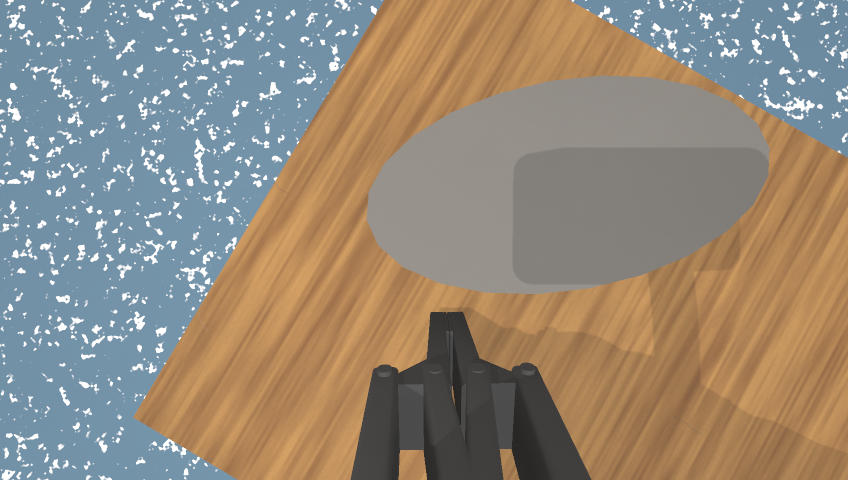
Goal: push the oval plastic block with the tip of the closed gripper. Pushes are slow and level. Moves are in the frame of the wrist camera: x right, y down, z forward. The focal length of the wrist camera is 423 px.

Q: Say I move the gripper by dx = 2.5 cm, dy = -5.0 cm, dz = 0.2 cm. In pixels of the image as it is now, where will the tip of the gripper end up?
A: [506, 217]

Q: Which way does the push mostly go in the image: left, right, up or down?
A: up

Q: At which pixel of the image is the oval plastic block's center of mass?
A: [549, 193]

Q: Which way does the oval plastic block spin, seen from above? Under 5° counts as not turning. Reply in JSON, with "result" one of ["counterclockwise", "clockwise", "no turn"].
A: {"result": "clockwise"}

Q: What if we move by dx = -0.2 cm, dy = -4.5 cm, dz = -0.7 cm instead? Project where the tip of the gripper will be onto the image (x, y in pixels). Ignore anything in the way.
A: [442, 228]

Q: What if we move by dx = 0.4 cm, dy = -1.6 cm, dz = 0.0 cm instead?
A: [457, 300]
